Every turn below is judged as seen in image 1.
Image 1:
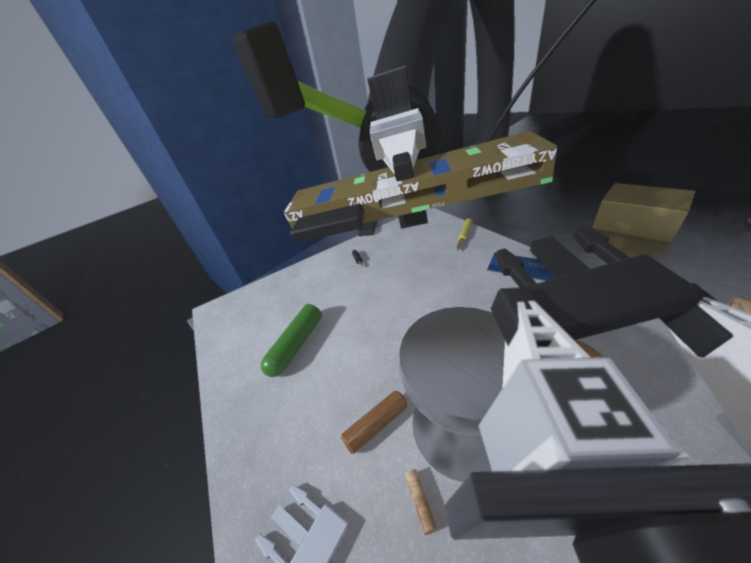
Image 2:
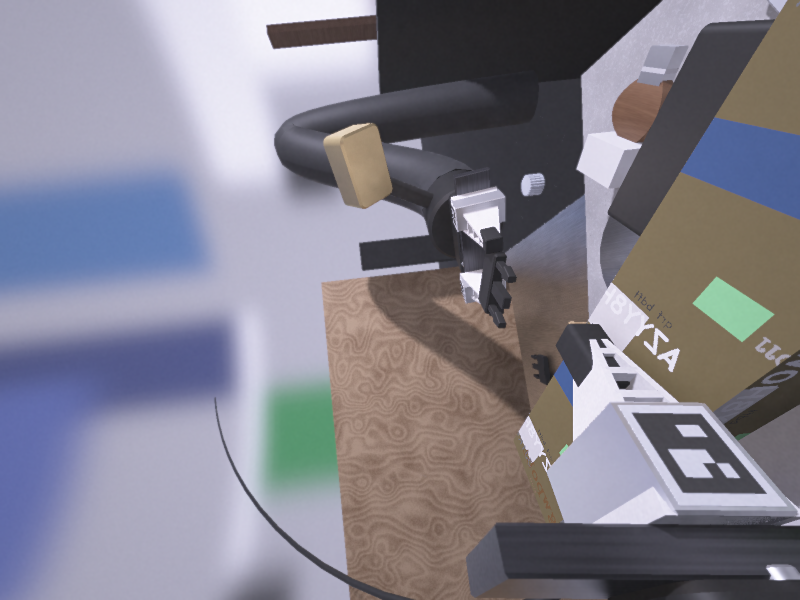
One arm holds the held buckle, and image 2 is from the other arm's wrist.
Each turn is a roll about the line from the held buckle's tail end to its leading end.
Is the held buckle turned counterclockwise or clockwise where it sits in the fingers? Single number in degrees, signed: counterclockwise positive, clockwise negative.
13
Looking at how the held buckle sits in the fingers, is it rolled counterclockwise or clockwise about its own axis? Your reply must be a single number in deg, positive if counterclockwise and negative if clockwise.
13
